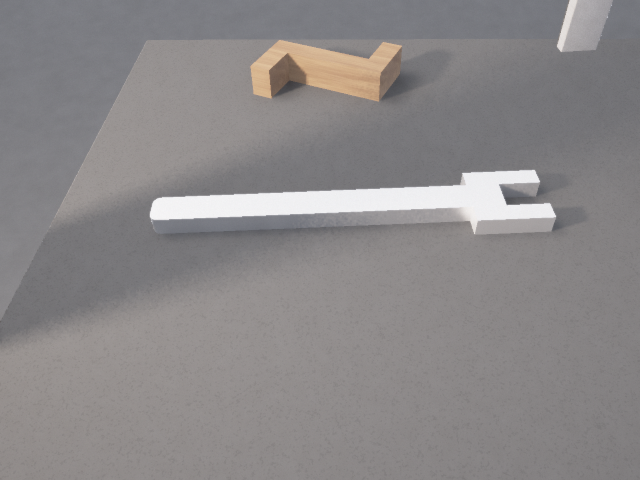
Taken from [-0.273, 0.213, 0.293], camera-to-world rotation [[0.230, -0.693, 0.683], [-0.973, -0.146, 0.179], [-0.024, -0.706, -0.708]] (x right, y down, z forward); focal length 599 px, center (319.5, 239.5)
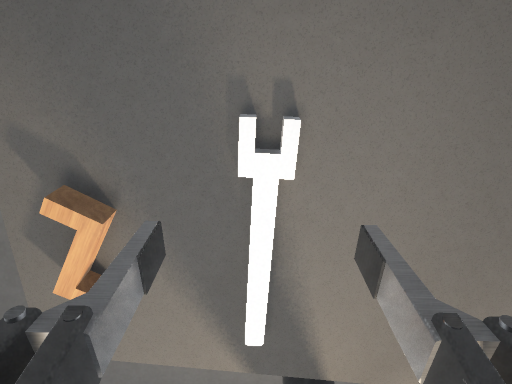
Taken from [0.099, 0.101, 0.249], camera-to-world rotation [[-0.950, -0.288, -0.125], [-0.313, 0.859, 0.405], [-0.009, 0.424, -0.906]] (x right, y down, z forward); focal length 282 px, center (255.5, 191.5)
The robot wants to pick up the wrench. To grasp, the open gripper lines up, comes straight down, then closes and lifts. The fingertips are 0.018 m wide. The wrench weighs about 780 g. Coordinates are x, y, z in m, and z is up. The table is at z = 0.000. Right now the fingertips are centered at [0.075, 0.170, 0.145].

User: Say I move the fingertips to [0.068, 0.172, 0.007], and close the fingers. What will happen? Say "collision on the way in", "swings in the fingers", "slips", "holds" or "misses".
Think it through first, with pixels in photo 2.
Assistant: Open fingertips: [218, 154] and [314, 156]
Their height above the table: 0.007 m
Way in: clear.
The fingers overlap it by 0.006 m from their tips.
Width at the pads: 0.050 m
Once gripped, the pads press on it head-on.
Weight: about 780 g
Center of mass: [261, 240], 0.093 m horizontally from the middle of where it's gripped
That's more twist than the pads can resist.
Answer: swings in the fingers

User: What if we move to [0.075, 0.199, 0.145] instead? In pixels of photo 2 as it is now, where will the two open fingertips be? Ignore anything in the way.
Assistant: [152, 286] and [329, 290]

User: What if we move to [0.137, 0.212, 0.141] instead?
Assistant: [24, 268] and [200, 272]

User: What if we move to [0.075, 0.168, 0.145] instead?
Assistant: [164, 235] and [358, 239]

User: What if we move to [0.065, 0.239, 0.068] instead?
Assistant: [190, 255] and [298, 257]
